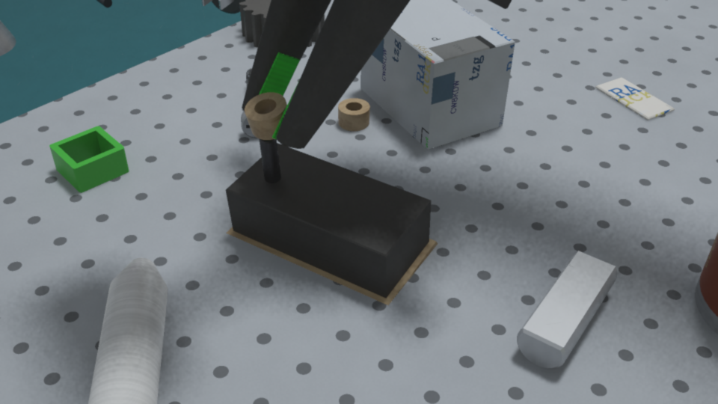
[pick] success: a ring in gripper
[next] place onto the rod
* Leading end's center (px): (271, 125)
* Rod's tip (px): (267, 137)
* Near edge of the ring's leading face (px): (274, 139)
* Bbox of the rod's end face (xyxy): [260, 132, 274, 141]
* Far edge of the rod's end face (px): (267, 133)
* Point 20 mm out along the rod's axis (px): (261, 94)
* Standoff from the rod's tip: 6.3 mm
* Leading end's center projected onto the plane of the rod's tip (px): (273, 138)
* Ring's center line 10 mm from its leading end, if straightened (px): (269, 104)

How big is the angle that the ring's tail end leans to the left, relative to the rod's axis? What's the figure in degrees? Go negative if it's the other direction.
8.9

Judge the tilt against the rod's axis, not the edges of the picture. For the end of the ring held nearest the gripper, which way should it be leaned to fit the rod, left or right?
right

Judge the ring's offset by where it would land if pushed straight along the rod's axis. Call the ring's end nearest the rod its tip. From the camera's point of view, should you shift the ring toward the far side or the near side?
The far side

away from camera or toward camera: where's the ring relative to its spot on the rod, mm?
toward camera, 1.5 mm

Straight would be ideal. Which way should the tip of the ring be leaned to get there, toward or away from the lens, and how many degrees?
Toward the lens, 4.7°
